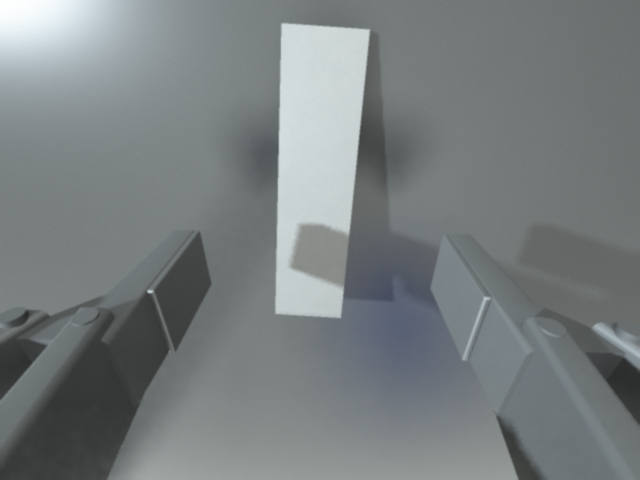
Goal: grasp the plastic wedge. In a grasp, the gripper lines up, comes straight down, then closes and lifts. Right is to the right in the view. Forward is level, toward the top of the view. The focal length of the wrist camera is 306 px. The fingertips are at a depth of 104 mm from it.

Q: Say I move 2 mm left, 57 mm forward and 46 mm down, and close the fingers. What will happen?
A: It's held firmly, and lifts cleanly.

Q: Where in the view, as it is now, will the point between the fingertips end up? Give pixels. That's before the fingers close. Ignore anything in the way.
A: (317, 66)

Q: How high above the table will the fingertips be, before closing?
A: 4 mm

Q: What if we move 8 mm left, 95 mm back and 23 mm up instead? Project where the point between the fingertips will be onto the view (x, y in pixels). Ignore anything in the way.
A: (300, 472)

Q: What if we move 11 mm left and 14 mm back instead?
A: (291, 291)
